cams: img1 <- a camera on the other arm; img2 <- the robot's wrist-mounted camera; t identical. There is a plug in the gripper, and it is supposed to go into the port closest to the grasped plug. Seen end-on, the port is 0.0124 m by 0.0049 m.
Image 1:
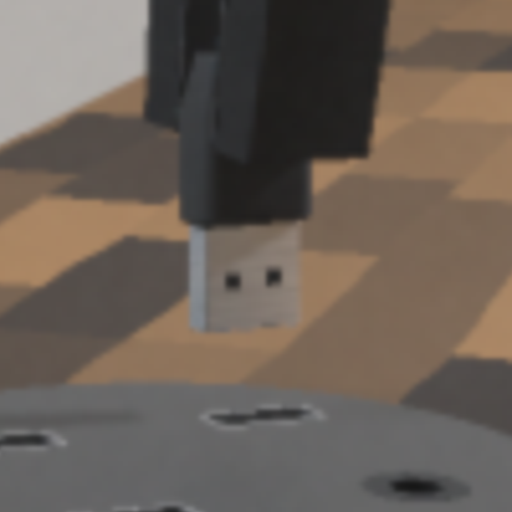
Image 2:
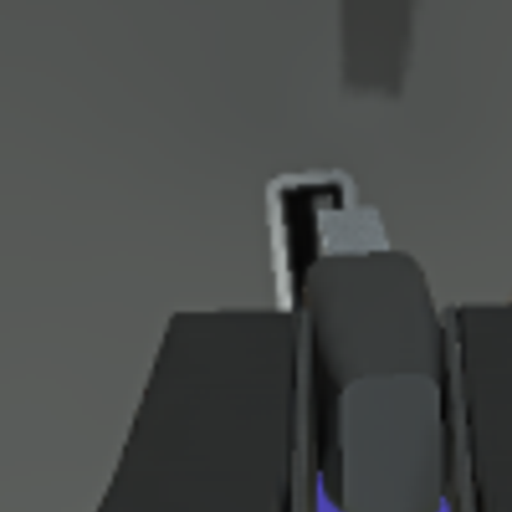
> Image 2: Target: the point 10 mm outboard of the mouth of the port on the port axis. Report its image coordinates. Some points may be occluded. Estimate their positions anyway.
[320, 307]
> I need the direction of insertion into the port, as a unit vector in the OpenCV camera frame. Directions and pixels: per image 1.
[0.00, 0.92, 0.39]
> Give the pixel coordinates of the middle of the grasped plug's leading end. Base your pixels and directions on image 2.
[350, 283]
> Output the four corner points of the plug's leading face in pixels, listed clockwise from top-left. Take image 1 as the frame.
[188, 328], [282, 318], [300, 324], [204, 334]
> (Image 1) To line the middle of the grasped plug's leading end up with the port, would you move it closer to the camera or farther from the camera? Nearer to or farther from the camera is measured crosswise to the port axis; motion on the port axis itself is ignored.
closer
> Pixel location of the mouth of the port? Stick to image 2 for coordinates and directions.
[317, 257]
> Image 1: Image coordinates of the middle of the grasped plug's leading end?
[244, 326]
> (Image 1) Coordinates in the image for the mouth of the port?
[263, 416]
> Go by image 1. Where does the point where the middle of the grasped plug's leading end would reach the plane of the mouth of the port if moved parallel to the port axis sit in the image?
[238, 413]
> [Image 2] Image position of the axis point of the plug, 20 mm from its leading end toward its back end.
[376, 388]
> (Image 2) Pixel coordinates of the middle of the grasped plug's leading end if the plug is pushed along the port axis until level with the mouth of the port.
[346, 233]
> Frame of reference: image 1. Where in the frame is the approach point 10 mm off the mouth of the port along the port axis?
[268, 330]
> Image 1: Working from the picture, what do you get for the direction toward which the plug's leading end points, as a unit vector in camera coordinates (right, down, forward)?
[0.04, 0.94, 0.35]
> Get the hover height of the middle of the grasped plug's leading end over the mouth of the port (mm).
10.1
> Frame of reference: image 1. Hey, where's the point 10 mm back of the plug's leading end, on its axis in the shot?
[244, 238]
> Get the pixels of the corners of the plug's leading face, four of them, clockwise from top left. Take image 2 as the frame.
[317, 209], [378, 205], [382, 355], [323, 358]
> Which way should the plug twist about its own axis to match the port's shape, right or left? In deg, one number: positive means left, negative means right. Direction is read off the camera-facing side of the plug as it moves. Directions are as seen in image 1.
-4
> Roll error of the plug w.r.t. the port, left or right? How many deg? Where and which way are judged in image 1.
4° left
